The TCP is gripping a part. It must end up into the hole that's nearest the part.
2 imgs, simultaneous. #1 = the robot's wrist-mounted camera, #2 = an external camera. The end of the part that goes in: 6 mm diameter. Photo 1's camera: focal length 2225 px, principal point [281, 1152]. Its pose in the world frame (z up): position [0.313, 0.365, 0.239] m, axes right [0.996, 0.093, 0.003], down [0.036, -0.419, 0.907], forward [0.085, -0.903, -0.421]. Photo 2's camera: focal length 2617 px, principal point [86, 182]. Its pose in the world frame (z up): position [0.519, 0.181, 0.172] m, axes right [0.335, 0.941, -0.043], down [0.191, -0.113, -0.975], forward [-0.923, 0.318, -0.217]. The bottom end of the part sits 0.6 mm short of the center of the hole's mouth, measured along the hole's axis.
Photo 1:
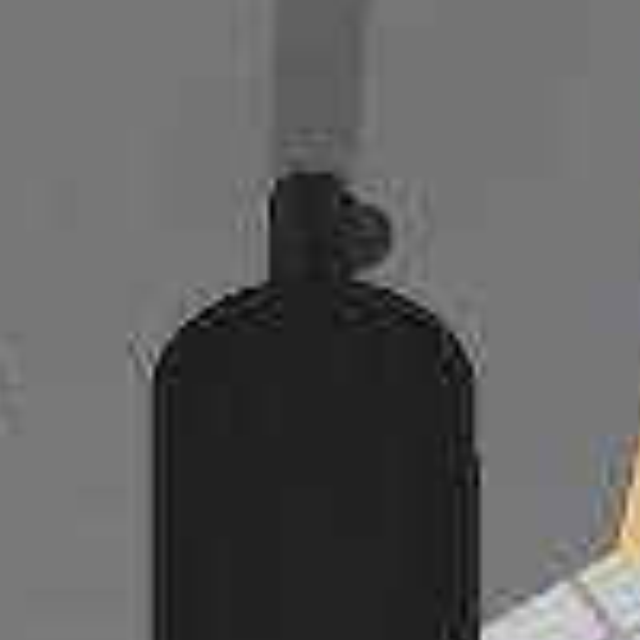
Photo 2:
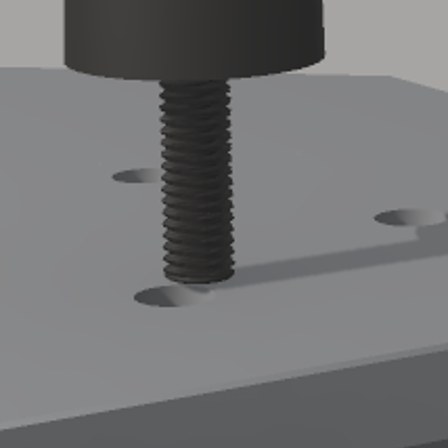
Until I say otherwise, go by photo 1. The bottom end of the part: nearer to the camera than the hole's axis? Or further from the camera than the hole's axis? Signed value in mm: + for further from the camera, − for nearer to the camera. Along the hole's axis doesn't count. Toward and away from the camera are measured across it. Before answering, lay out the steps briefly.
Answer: Photo 1: tip at [310, 203], hole at [345, 237]
Photo 2: tip at [199, 275], hole at [175, 295]
Let g be the gap along the axis, d the offset away from photo 1's camera, and s the offset to the right in photo 1
s ≈ -2.4 mm
In photo 1 it looks -2.2 mm out along the axis: 0.68 g + 0.73 d + 0.01 s = -2.2
In photo 2 it looks 1.6 mm out along the axis: 0.97 g - 0.12 d - 0.23 s = 1.6
Solving: g = 0.6 mm, d = -3.6 mm
Answer: -3.6

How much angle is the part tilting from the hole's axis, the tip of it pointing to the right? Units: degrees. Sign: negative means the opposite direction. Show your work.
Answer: Tip at [310, 203]
30 mm back along its center line: [314, 552]
If it were straight, that would be at [314, 556]
The difference has a component of 0.2 px to the right
At about 16.19 px/mm, that's 0.2 / 16.19 = 0.0 mm
Its back end leans asin(0.0 / 30) = 0° that way
Answer: 0

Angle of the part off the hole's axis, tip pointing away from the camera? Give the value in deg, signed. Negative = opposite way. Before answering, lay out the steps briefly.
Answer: Tip at [310, 203]
30 mm back along its center line: [314, 552]
If it were straight, that would be at [314, 556]
The difference has a component of 3.7 px nearer to the camera
At about 10.75 px/mm, that's 3.7 / 10.75 = 0.3 mm
Its back end leans asin(0.3 / 30) = 1° that way, so its tip points further from the camera
Answer: 1
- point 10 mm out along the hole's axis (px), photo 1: [348, 347]
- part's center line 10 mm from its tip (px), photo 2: [196, 155]
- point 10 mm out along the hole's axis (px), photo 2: [170, 174]
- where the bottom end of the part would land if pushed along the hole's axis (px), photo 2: [199, 282]
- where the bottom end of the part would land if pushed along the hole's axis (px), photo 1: [310, 196]

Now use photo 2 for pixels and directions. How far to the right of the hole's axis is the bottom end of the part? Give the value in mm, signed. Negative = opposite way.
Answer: 2.0

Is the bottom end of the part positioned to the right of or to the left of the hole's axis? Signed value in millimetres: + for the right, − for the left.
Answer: 2.0
